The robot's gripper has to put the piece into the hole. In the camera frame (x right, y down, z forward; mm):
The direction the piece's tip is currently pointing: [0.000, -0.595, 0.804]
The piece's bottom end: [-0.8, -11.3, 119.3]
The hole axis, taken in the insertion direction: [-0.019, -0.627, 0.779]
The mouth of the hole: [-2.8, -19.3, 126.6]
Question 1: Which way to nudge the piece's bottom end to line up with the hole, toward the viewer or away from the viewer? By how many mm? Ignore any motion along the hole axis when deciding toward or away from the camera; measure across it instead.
2 mm toward

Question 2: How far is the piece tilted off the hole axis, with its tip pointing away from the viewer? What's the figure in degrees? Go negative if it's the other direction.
+2

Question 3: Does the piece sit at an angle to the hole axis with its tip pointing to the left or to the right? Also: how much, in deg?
1° right

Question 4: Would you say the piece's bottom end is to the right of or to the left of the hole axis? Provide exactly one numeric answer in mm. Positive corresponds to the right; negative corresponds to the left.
+2
